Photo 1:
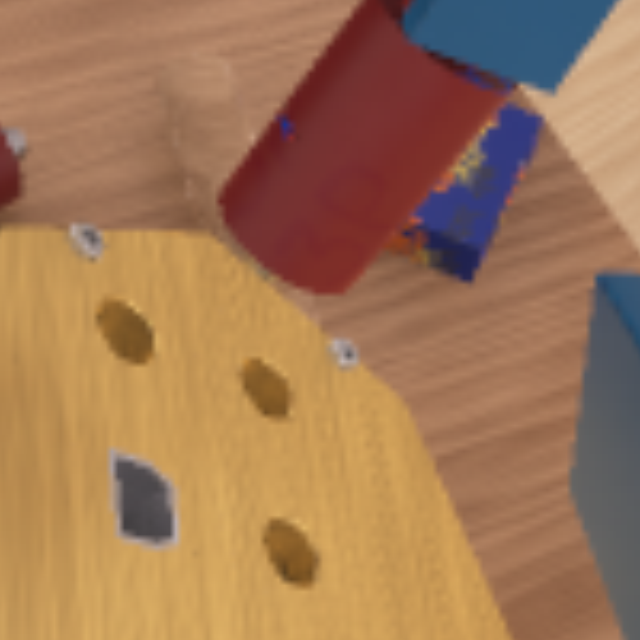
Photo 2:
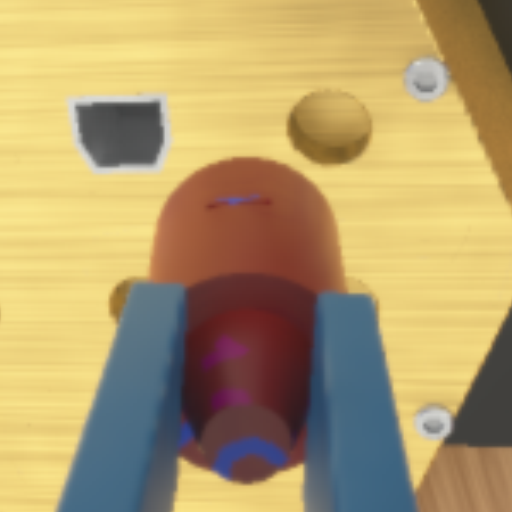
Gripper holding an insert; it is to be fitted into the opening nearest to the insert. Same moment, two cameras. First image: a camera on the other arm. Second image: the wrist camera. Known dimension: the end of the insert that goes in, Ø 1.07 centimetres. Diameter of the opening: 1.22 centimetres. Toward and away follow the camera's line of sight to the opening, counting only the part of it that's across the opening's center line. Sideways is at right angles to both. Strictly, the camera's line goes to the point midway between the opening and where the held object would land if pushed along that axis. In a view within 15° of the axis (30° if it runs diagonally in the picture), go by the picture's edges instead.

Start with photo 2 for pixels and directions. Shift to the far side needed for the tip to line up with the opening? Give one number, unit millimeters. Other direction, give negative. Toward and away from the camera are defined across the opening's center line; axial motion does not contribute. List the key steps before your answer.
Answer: Photo 2: tip at (246,228), opening at (329,129)
Photo 1: tip at (263,266), opening at (127,330)
Let g be the gap along the axis, d the offset away from photo 2's camera, and s the offset to the right in photo 2
s ≈ -7.4 mm
In photo 2 it looks 15.2 mm out along the axis: 0.44 g + 0.9 d + 0.03 s = 15.2
In photo 1 it looks 21.9 mm out along the axis: 0.8 g + 0.26 d + 0.54 s = 21.9
Solving: g = 31.9 mm, d = 1.6 mm
Answer: -1.6
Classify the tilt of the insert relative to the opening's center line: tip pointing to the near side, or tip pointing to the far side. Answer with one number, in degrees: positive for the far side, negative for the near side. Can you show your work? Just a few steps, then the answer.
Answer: If it were straight, the insert would be seen about 30° from end-on
It's seen about 19° from end-on
Its rear end leans 30 - 19 = 11° to the near side, so its tip points to the far side
Answer: 11
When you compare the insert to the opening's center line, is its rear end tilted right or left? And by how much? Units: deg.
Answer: 6° right
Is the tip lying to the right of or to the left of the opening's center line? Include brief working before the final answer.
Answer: Tip at (246,228), opening at (329,129)
Gap along the axis ≈ 31.8 mm
Pushed straight in, it lands at (278,126)
Its miss has a component of 49.5 px left
Scale that way ≈ 6.69 px/mm
Offset = 49.5 / 6.69 = 7.4 mm
Answer: Left
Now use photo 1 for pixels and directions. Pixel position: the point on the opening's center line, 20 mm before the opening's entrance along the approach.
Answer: (209,268)
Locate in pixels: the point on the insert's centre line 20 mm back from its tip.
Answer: (338,172)
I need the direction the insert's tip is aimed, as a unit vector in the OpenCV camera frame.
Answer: [-0.49, 0.64, 0.59]
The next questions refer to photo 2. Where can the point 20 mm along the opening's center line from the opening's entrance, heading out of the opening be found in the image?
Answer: (313,191)
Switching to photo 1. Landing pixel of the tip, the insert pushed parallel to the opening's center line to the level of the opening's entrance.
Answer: (127,367)
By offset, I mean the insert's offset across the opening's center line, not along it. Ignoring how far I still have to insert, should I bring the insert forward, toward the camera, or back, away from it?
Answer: I should bring it back.
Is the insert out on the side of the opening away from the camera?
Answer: No
